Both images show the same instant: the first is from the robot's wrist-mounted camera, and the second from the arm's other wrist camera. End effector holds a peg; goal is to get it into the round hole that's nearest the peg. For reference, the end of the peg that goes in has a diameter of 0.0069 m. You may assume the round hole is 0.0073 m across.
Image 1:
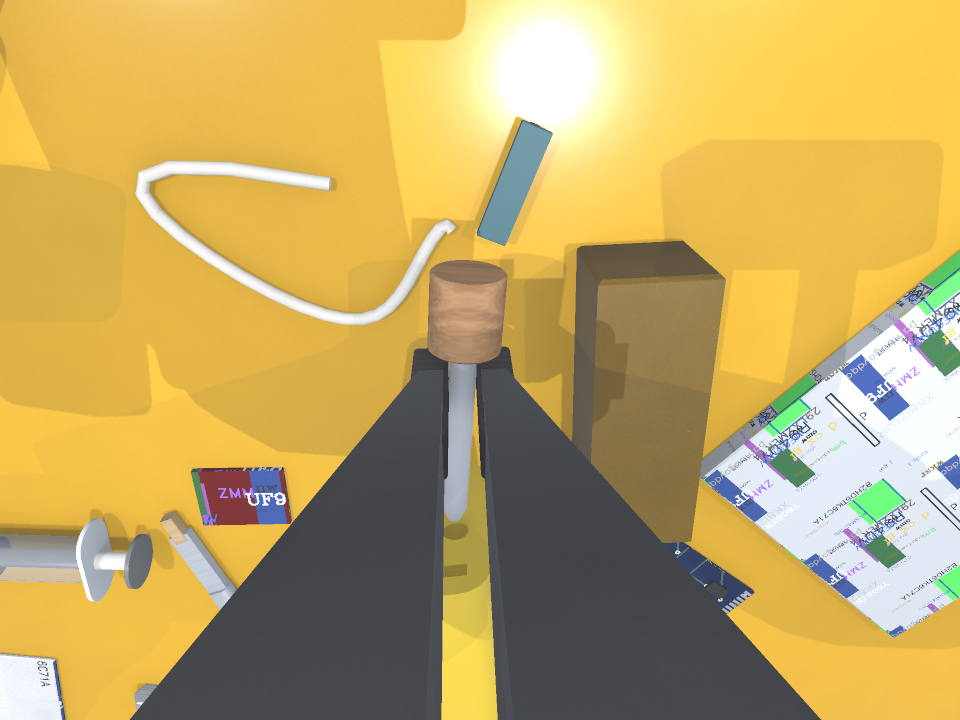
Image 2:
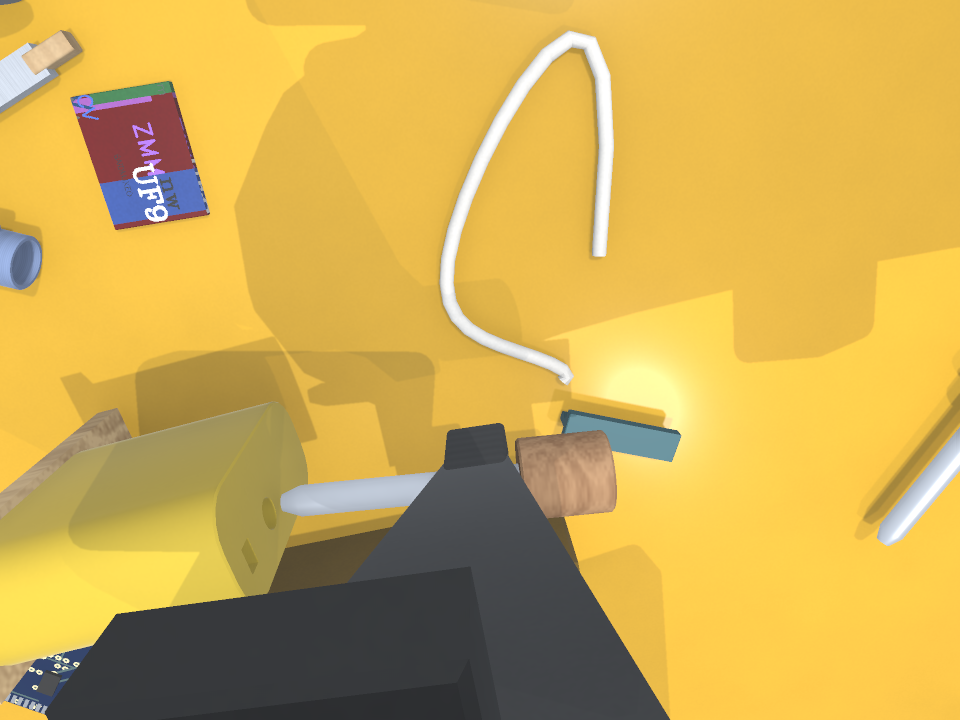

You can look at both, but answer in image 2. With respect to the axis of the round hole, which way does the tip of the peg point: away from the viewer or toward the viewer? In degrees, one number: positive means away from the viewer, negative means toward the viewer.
-4
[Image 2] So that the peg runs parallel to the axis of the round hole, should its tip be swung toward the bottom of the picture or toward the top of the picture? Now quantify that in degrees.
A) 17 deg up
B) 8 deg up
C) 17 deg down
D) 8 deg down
D
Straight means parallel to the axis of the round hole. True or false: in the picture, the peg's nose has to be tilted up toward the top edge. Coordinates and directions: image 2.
False
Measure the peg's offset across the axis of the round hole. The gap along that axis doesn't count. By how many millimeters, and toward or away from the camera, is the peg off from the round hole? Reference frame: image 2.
2.7 mm away from the camera.
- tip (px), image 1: (454, 517)
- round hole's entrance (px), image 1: (455, 530)
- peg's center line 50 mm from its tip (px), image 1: (463, 359)
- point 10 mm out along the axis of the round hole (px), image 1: (451, 502)
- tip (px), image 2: (283, 502)
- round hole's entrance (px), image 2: (269, 513)
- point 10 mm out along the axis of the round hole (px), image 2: (313, 502)
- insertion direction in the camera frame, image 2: [-0.97, 0.25, 0.04]
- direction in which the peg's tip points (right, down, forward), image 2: [-1.00, 0.10, -0.01]
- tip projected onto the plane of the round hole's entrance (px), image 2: (272, 505)
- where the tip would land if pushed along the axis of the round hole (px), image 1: (455, 523)
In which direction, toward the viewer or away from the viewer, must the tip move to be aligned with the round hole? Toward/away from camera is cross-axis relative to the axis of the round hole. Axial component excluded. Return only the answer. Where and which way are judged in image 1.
toward
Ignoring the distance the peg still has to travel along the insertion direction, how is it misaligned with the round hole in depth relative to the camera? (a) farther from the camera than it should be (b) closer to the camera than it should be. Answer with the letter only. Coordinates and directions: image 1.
a
